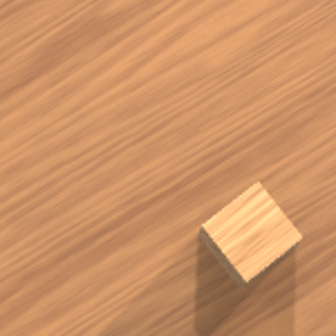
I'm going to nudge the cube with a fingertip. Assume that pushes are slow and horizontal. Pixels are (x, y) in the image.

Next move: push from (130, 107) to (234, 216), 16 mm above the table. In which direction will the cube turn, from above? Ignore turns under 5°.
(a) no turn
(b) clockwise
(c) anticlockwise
a
